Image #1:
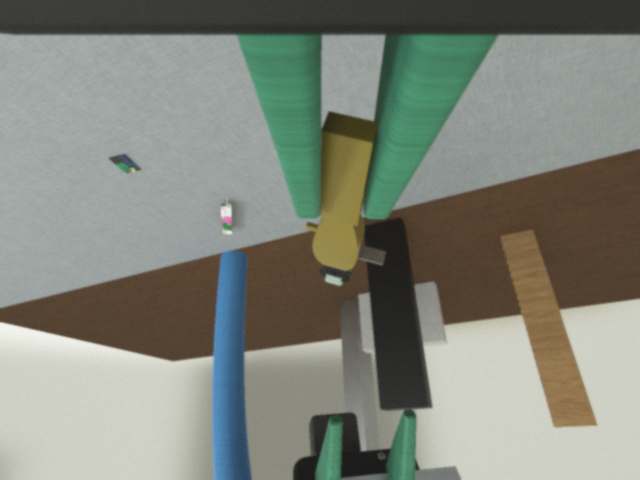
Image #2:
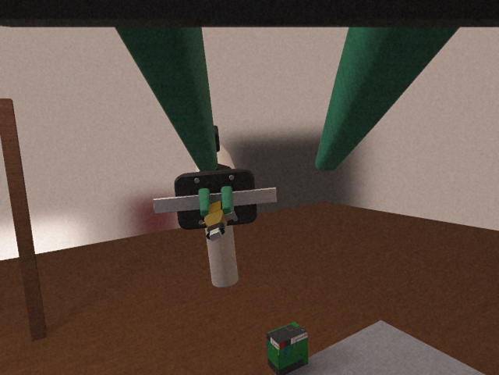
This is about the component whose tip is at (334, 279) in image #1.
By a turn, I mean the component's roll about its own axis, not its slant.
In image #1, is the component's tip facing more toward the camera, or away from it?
away
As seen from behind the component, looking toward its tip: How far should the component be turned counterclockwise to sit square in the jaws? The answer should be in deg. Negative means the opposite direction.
17
